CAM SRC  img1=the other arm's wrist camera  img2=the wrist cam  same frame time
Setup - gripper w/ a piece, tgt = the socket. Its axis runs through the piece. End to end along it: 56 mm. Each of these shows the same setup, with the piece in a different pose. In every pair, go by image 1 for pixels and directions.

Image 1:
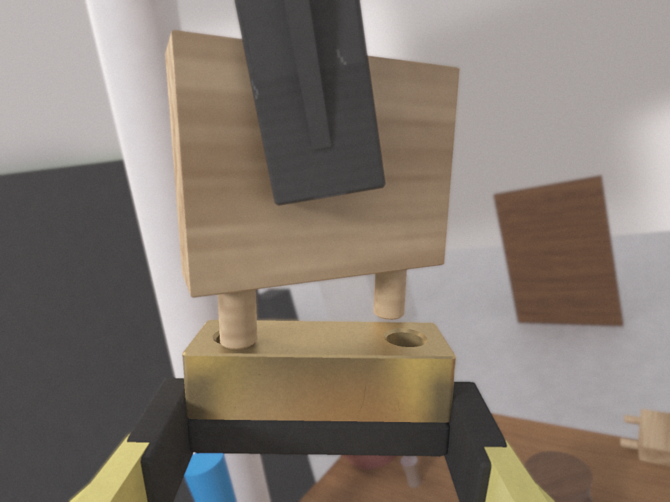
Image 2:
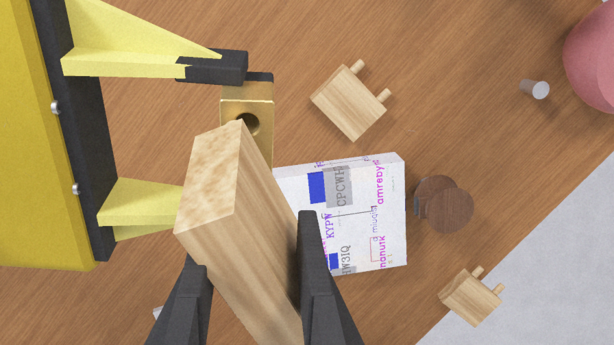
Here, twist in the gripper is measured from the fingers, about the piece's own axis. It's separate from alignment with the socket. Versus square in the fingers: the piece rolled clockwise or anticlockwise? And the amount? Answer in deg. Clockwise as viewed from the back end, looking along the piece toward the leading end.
Anticlockwise, 25°
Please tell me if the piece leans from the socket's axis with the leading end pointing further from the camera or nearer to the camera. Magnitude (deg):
0°
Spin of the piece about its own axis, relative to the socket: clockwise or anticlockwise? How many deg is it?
Anticlockwise, 25°
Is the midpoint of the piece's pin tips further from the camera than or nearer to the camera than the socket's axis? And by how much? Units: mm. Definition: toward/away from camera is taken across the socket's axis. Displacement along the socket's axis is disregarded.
Further, 4.2 mm

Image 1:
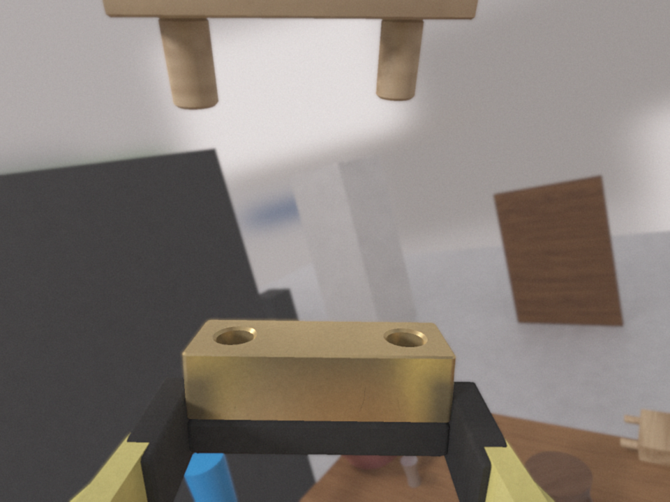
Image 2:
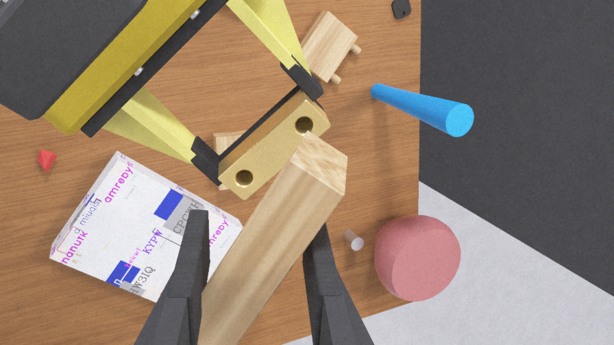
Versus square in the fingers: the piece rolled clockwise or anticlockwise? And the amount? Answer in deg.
Clockwise, 31°
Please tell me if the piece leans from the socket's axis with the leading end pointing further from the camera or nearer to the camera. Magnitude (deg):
Further, 20°
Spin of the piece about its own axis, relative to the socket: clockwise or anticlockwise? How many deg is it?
Anticlockwise, 15°
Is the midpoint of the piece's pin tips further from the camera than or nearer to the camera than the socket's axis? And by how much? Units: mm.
Nearer, 2.7 mm

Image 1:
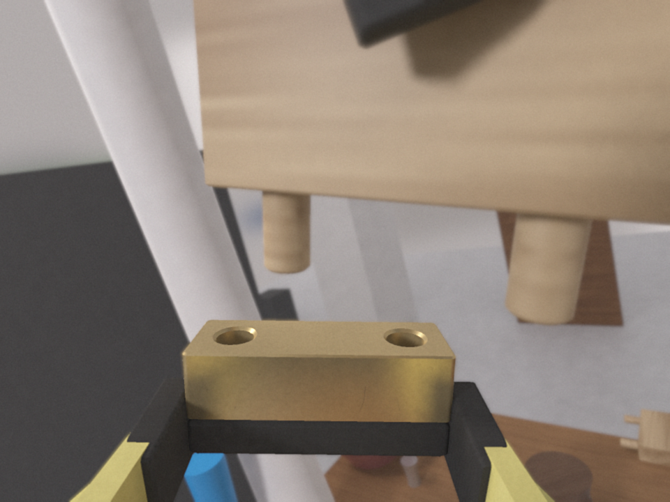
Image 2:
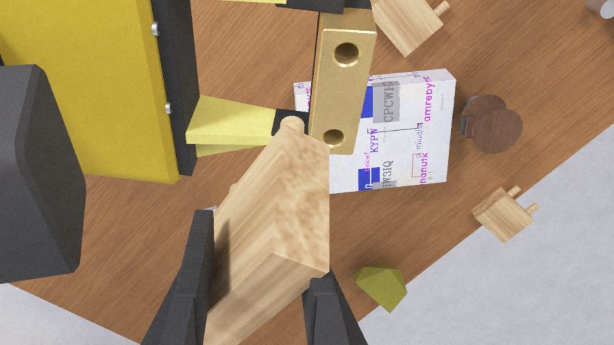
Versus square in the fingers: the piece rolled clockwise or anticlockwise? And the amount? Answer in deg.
Clockwise, 27°
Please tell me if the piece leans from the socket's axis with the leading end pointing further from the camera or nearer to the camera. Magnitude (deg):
Further, 3°
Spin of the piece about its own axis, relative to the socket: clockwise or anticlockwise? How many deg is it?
Clockwise, 27°
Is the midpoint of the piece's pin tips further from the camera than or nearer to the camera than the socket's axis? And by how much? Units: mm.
Nearer, 24.6 mm

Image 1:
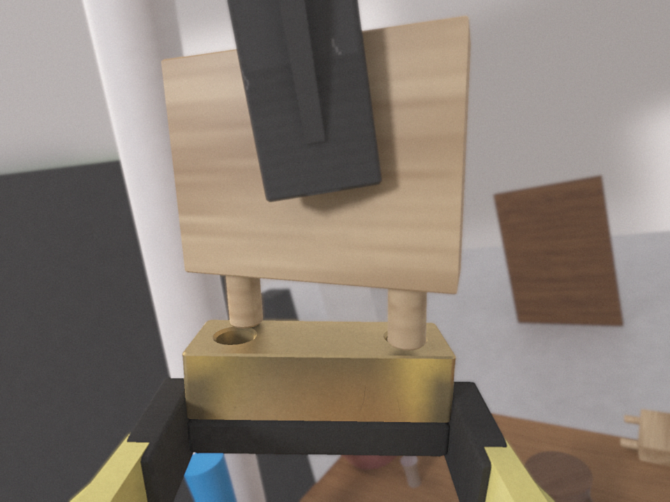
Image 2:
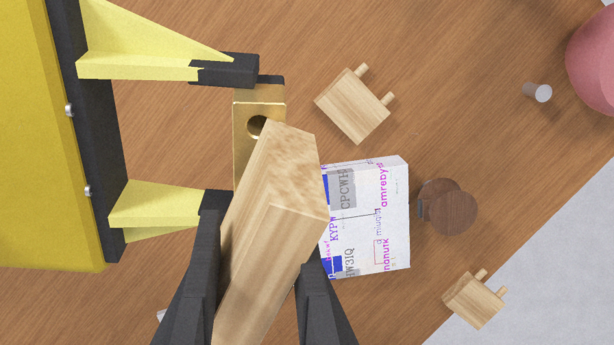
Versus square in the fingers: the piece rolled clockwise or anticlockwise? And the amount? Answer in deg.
Clockwise, 20°
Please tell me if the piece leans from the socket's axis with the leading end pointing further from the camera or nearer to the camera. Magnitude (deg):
0°
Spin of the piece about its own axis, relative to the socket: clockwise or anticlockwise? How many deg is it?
Clockwise, 20°
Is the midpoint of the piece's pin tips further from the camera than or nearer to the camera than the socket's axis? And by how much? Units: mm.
0.0 mm

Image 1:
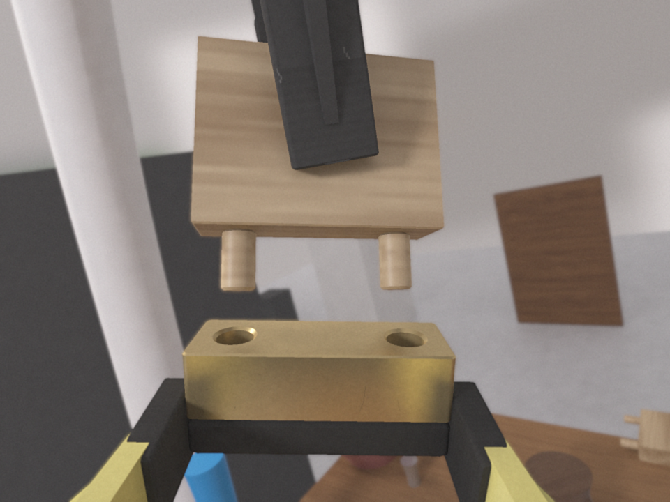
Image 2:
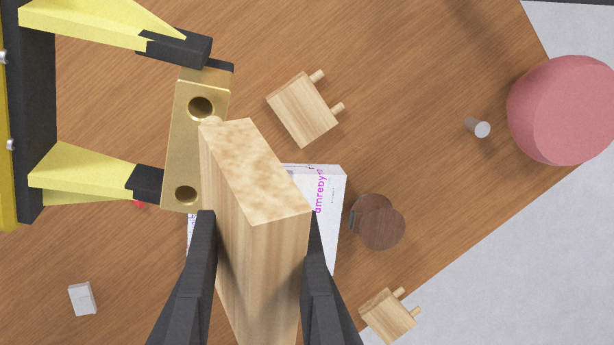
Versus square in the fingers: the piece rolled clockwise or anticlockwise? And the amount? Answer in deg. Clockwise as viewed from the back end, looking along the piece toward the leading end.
Clockwise, 1°
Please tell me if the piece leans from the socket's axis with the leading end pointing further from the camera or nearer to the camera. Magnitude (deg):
Nearer, 21°
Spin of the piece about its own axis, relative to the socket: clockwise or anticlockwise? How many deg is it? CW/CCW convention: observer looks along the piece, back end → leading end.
Anticlockwise, 11°
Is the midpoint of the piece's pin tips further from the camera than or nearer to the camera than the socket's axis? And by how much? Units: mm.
Further, 7.7 mm

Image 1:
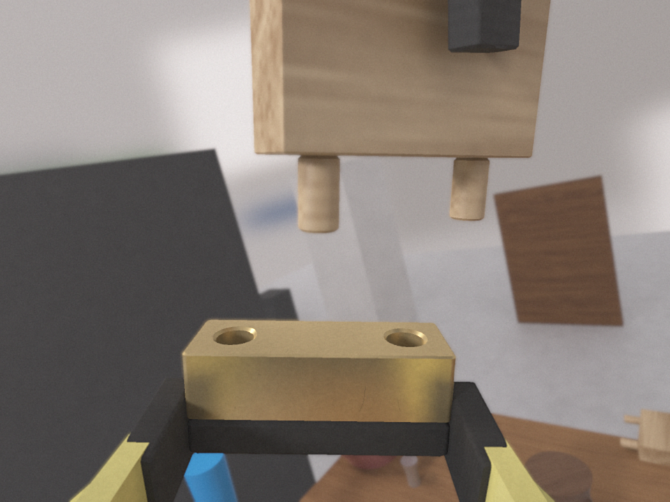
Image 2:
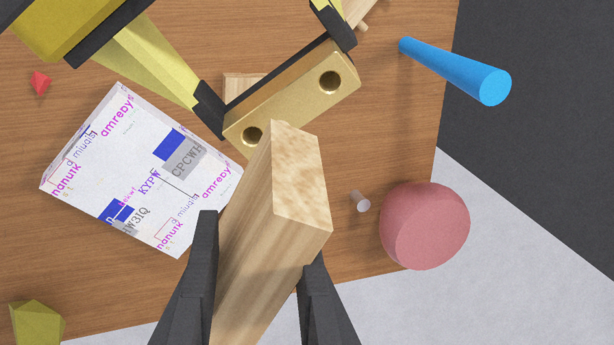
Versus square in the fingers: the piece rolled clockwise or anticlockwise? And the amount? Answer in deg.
Clockwise, 22°
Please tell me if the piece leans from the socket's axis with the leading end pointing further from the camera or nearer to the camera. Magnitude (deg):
0°
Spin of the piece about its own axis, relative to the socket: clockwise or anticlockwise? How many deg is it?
Anticlockwise, 27°
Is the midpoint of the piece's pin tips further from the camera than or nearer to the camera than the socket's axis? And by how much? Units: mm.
Further, 1.9 mm
